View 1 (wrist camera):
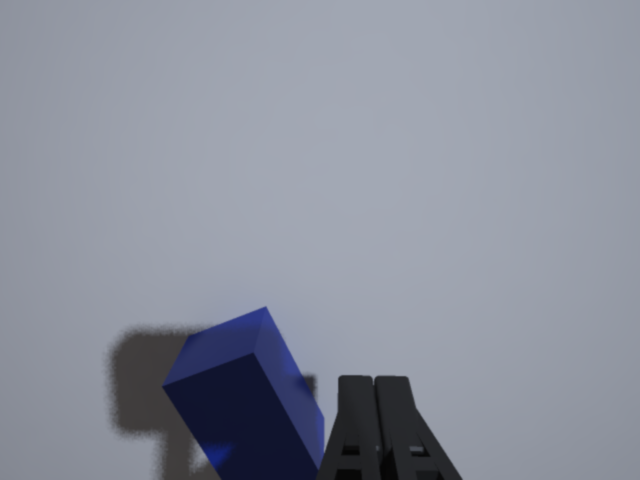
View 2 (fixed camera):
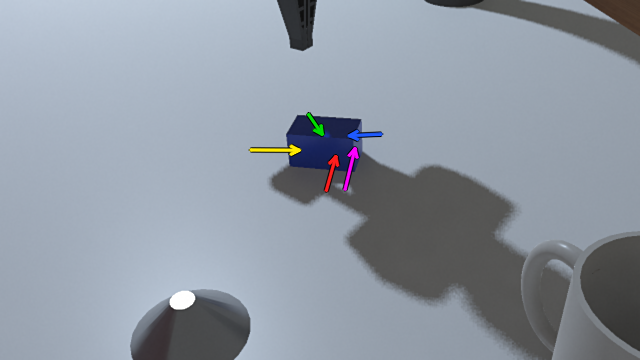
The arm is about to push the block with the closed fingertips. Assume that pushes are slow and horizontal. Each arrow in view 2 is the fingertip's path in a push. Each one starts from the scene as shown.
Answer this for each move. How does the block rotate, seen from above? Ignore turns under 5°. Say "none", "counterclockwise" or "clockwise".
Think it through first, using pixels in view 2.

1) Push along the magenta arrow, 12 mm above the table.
Center of mass: [325, 142]
Path: [345, 189] to [354, 148]
Looking along the push, its line passes 26 mm right of the center of mass.
Pushing on the right turns it counterclockwise.
Answer: counterclockwise

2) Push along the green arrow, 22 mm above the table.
Center of mass: [325, 142]
Path: [308, 114] to [322, 134]
Looking along the push, its line passes 1 mm right of the center of mass.
The fingertip meets that side 33° from head-on, so it slides along it, and the force ends up right of the center of mass.
That turns it counterclockwise.
Answer: counterclockwise

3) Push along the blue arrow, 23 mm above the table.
Center of mass: [325, 142]
Path: [380, 134] to [349, 135]
Looking along the push, its line passes 1 mm left of the center of mass.
That leaves almost no lever to turn it.
Answer: none
